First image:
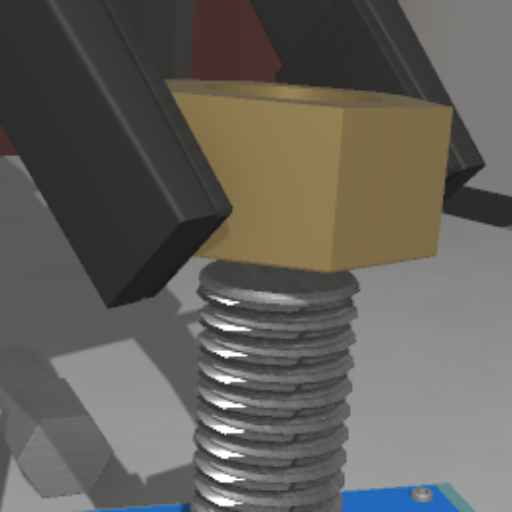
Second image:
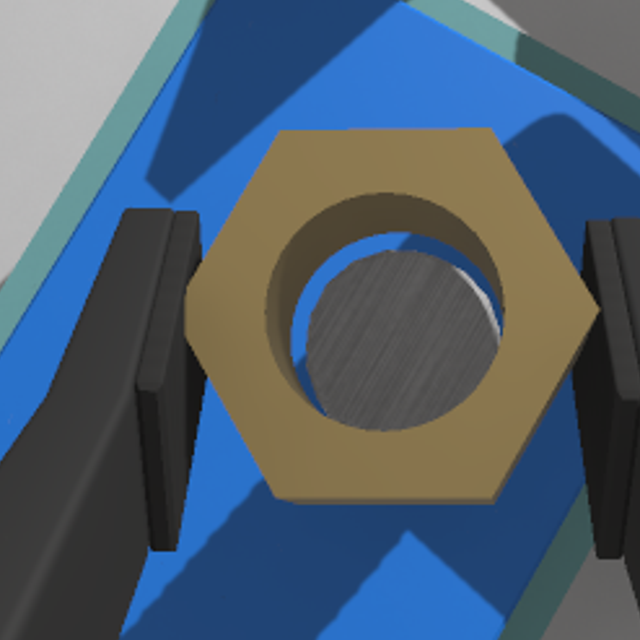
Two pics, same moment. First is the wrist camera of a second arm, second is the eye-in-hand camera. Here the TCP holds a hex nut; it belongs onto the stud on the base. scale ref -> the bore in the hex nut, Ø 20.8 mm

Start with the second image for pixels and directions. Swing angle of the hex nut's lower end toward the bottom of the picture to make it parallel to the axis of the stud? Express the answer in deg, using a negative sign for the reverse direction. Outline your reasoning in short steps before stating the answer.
Lower end at (397, 338)
10 mm back along its center line: (390, 323)
If it were straight, that would be at (394, 321)
The difference has a component of 2.0 px toward the bottom of the picture
At about 10.93 px/mm, that's 2.0 / 10.93 = 0.2 mm
Its back end leans asin(0.2 / 10) = 1° that way, so its lower end points toward the top of the picture
=> 1
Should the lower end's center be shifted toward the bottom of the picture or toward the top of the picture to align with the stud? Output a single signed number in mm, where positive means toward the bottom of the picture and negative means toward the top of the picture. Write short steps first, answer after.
Lower end at (397, 338), stud at (402, 344)
Gap along the axis ≈ 4.1 mm
Pushed straight on, it lands at (398, 345)
Its miss has a component of 0.2 px toward the bottom of the picture
Scale that way ≈ 10.0 px/mm
Offset = 0.2 / 10.0 = 0.0 mm
=> 0.0
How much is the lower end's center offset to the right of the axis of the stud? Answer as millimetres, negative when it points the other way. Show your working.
Lower end at (397, 338), stud at (402, 344)
Gap along the axis ≈ 4.1 mm
Pushed straight on, it lands at (398, 345)
Its miss has a component of 3.4 px to the left
Scale that way ≈ 10.07 px/mm
Offset = 3.4 / 10.07 = 0.3 mm
=> -0.3
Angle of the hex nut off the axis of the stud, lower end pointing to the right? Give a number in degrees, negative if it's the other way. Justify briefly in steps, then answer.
Lower end at (397, 338)
10 mm back along its center line: (390, 323)
If it were straight, that would be at (394, 321)
The difference has a component of 4.6 px to the left
At about 11.03 px/mm, that's 4.6 / 11.03 = 0.4 mm
Its back end leans asin(0.4 / 10) = 2° that way, so its lower end points to the right
=> 2
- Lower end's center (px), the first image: (282, 239)
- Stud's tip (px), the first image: (279, 272)
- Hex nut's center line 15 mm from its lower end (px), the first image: (291, 110)
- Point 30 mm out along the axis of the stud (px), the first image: (292, 11)
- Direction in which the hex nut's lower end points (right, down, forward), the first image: [-0.07, 0.95, 0.31]
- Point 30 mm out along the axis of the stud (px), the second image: (393, 287)
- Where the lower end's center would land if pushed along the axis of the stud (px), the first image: (281, 272)
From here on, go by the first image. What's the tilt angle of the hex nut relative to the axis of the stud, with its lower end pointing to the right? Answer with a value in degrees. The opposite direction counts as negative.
-1
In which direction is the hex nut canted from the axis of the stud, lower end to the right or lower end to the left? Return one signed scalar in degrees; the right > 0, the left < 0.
-1
